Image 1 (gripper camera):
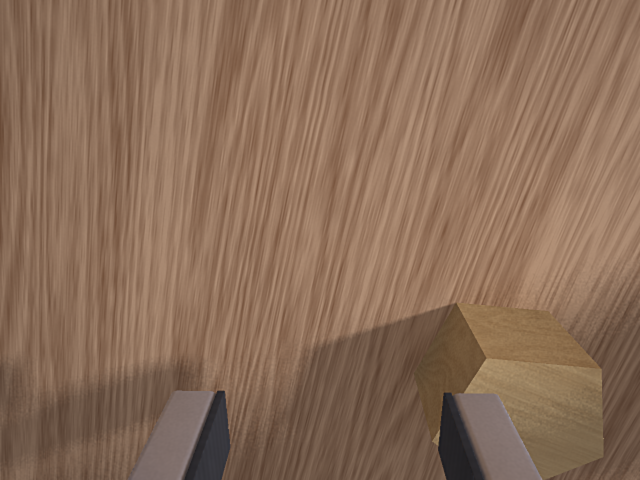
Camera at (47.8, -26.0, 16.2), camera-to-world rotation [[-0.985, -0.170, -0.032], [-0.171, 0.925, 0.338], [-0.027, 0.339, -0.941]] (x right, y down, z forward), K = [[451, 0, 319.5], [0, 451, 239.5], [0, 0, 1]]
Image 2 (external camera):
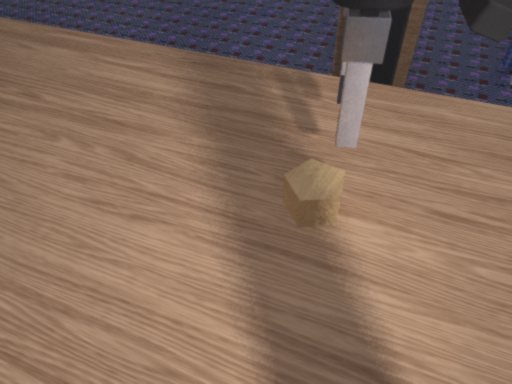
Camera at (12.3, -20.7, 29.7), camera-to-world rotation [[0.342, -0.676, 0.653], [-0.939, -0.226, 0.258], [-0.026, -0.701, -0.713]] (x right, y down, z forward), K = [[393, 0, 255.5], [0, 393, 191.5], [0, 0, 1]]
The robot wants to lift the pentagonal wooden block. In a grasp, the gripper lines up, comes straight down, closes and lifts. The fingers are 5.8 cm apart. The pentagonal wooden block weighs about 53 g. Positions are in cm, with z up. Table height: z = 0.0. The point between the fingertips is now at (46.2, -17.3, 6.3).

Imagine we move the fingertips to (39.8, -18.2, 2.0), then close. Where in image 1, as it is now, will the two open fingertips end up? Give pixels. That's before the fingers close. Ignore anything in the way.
(433, 342) and (596, 343)

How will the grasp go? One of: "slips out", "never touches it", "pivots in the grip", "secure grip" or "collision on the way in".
secure grip

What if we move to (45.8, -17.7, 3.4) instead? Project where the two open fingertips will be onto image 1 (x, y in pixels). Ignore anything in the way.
(262, 350) and (437, 351)

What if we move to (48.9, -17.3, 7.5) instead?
(112, 437) and (346, 439)

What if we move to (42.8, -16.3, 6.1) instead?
(344, 460) and (547, 463)

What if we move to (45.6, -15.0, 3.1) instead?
(257, 409) and (420, 411)

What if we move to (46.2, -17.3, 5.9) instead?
(231, 409) and (437, 411)

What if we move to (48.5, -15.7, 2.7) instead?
(184, 372) and (345, 373)
